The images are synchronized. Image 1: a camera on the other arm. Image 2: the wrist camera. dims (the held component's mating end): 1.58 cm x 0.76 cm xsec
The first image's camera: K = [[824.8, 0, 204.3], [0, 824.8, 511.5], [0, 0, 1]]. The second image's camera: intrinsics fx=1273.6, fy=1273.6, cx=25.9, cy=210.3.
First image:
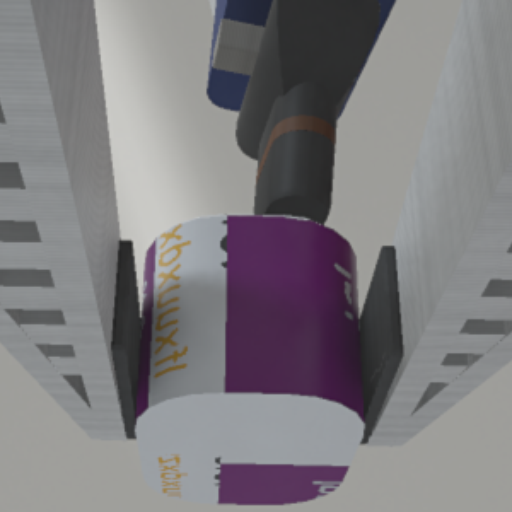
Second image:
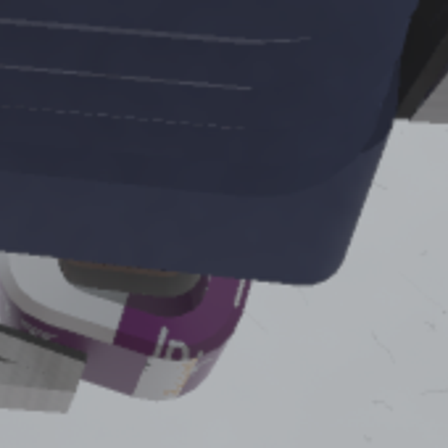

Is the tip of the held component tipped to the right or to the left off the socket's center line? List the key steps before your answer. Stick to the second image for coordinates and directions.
Tip at (130, 260)
50 mm back along its center line: (99, 47)
If it were straight, that would be at (195, 28)
The difference has a component of 86.7 px to the left
At about 13.86 px/mm, that's 86.7 / 13.86 = 6.3 mm
Its back end leans asin(6.3 / 50) = 7° that way, so its tip points to the right
So: Right

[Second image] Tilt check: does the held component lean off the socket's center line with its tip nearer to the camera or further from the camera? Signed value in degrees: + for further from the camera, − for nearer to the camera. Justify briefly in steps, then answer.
Tip at (130, 260)
50 mm back along its center line: (99, 47)
If it were straight, that would be at (195, 28)
The difference has a component of 40.3 px nearer to the camera
At about 12.11 px/mm, that's 40.3 / 12.11 = 3.3 mm
Its back end leans asin(3.3 / 50) = 4° that way, so its tip points further from the camera
So: +4

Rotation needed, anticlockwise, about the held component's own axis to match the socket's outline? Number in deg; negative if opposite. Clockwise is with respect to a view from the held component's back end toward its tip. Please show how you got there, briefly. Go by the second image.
Across its tip, its midline runs from (62, 253) to (198, 268)
Matched to the socket, that would run from (65, 242) to (196, 278)
So it's rolled about 9° anticlockwise
So: -9

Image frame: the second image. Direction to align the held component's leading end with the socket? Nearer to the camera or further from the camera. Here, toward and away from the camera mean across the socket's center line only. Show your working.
The second image: tip at (130, 260), socket at (132, 266)
The first image: tip at (288, 231), socket at (264, 298)
Let g be the gap along the axis, d the offset away from the second image's camera, and s the offset to the right in the second image
s ≈ -0.5 mm
In the second image it looks 0.5 mm out along the axis: 0.35 g + 0.94 d = 0.5
In the first image it looks 7.8 mm out along the axis: 0.83 g + 0.06 d - 0.55 s = 7.8
Solving: g = 9.3 mm, d = -2.9 mm
So: Further
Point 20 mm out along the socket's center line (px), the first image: (263, 162)
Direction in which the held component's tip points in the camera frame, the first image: [-0.09, 0.97, -0.21]
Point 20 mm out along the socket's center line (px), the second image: (151, 200)
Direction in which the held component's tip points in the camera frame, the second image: [0.12, 0.34, 0.93]
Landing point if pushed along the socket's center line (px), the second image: (122, 287)
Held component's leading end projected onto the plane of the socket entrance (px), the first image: (289, 297)
